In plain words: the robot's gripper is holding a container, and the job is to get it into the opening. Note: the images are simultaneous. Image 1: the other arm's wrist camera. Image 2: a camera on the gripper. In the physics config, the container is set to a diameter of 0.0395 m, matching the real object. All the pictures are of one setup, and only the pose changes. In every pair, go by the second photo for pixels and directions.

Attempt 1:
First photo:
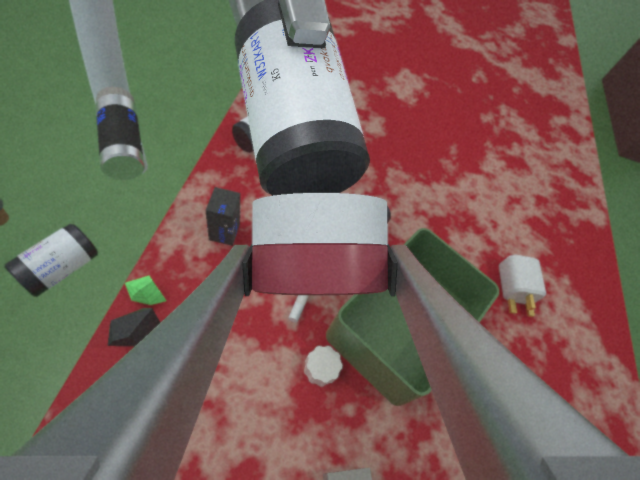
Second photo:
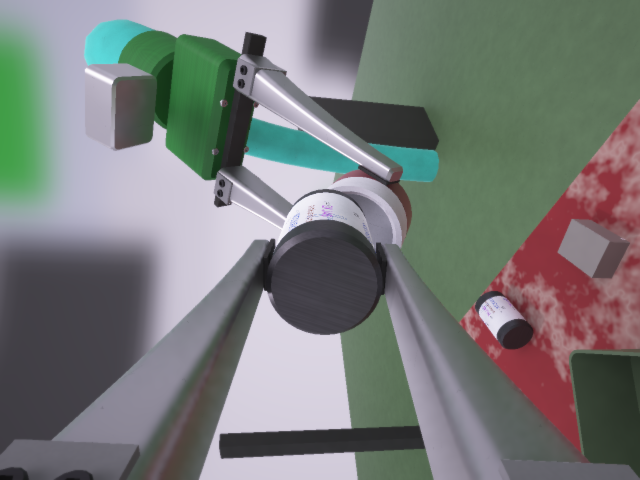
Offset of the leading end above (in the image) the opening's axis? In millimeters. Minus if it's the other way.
4.8

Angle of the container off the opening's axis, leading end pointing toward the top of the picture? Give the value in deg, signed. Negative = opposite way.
-6.2
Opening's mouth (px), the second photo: (351, 234)
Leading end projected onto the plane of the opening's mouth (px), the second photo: (330, 222)
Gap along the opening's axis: 7.3 mm

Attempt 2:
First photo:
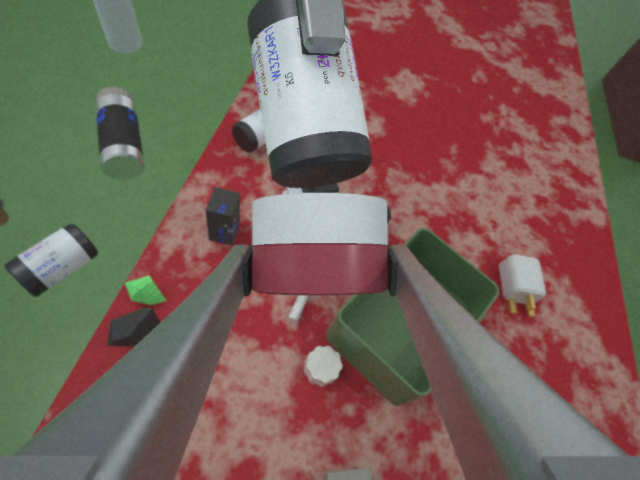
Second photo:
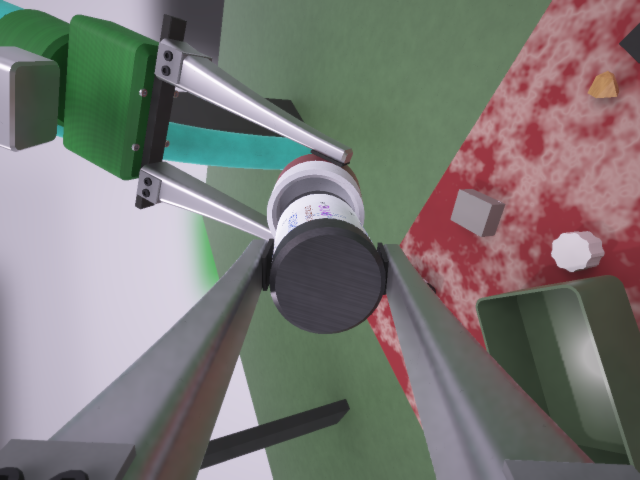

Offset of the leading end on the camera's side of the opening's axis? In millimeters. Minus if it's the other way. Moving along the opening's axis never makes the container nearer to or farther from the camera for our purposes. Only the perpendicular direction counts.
-1.8

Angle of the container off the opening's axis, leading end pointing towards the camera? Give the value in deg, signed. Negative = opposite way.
-8.5
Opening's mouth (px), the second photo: (315, 217)
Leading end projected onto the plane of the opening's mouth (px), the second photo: (318, 220)
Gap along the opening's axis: 11.3 mm

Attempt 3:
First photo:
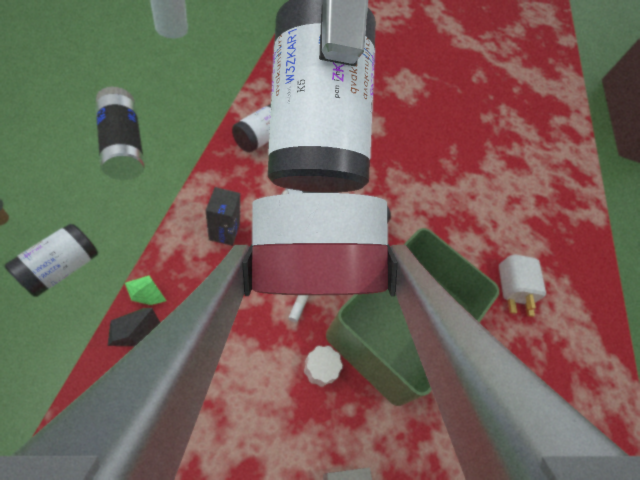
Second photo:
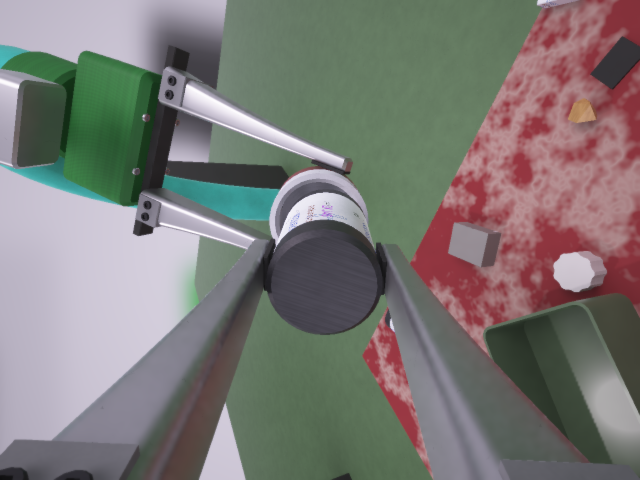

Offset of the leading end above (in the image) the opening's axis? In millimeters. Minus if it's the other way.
-0.5

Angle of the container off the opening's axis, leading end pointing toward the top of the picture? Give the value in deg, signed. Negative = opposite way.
2.5
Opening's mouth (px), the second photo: (319, 222)
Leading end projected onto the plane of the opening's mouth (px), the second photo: (325, 223)
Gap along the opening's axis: 8.0 mm

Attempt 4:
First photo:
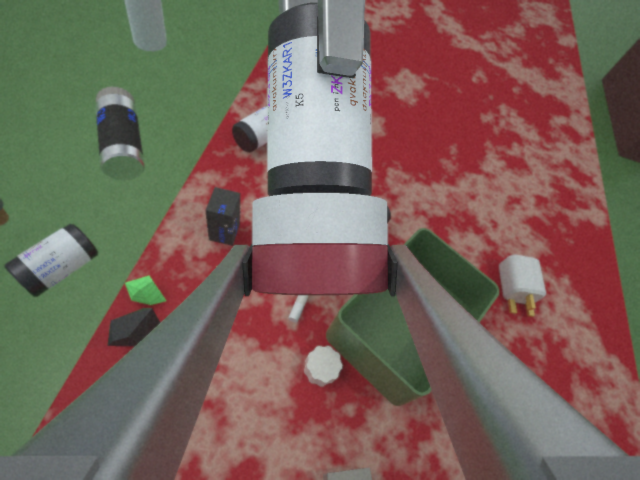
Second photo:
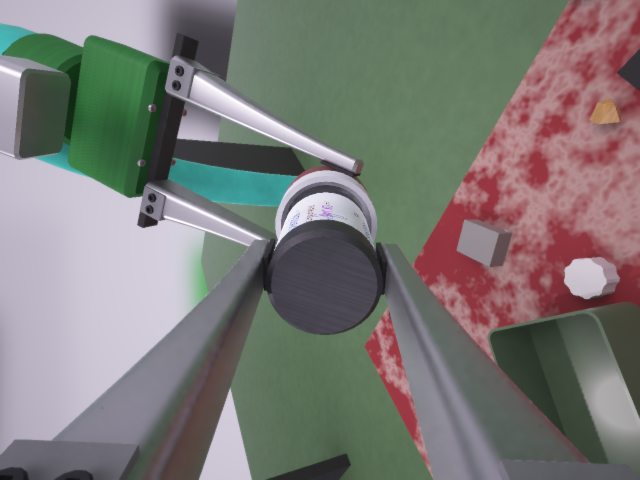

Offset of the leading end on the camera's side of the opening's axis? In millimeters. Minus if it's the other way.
0.0

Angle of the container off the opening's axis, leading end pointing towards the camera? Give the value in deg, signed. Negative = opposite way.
0.0
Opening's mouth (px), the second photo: (326, 226)
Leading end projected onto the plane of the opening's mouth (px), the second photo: (326, 226)
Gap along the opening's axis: 1.7 mm

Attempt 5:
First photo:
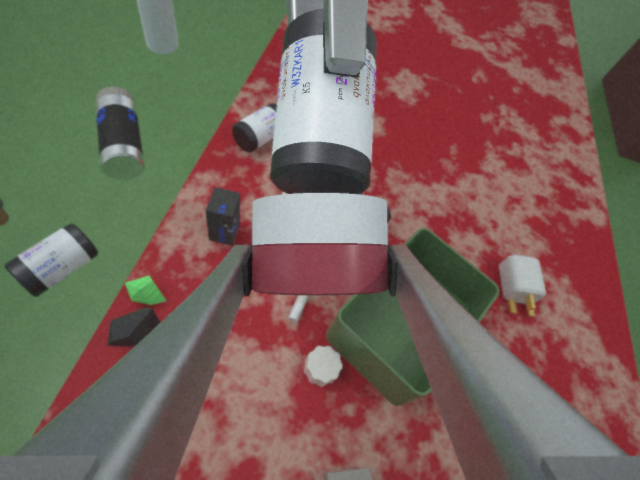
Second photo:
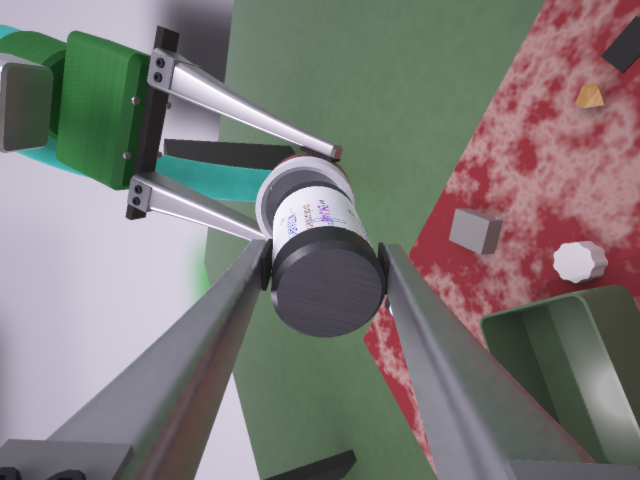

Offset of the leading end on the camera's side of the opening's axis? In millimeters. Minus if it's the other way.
-0.7

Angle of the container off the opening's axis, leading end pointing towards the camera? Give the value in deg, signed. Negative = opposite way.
5.4
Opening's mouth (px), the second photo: (305, 211)
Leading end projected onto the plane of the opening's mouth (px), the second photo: (314, 214)
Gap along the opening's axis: 7.5 mm

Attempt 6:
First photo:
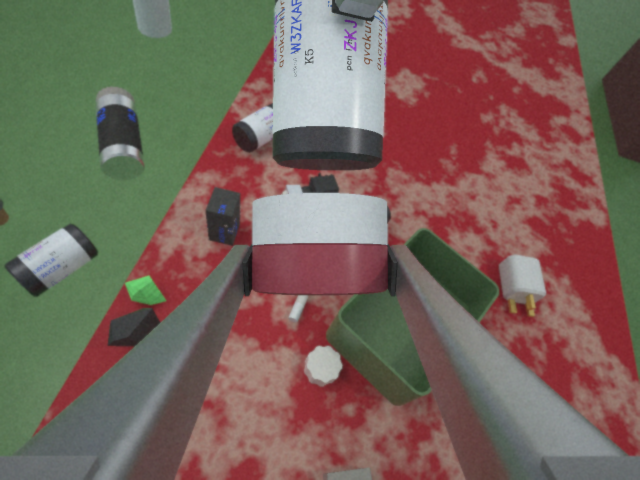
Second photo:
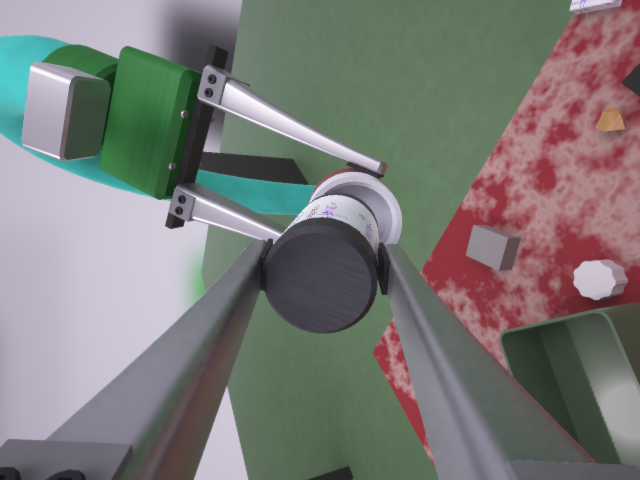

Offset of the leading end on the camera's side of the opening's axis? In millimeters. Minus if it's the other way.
1.4

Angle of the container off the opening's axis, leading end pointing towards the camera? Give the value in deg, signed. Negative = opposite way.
-1.9
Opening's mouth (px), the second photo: (353, 224)
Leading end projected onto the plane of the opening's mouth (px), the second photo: (337, 224)
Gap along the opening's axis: 13.0 mm
